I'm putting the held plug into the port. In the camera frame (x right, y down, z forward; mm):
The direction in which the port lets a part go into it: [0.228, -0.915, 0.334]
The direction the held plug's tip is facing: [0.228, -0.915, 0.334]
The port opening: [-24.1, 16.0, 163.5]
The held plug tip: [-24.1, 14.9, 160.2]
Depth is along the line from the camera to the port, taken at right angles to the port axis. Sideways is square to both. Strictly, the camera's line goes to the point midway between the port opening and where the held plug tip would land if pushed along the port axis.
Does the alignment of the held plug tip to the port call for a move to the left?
No
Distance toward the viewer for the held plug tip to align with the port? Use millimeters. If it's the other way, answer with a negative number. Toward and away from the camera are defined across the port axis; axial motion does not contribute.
-3.4
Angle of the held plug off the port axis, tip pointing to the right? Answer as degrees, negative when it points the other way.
0
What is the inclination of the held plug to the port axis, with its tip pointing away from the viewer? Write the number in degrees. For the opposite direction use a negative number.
0
